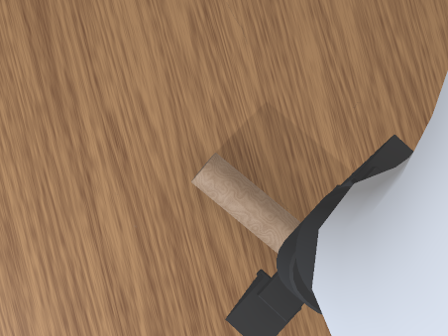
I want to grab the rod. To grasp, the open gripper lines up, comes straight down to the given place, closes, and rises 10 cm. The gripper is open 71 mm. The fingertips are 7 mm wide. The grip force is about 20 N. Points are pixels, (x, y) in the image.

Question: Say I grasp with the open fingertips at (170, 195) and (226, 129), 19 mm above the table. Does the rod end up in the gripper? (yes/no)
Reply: no
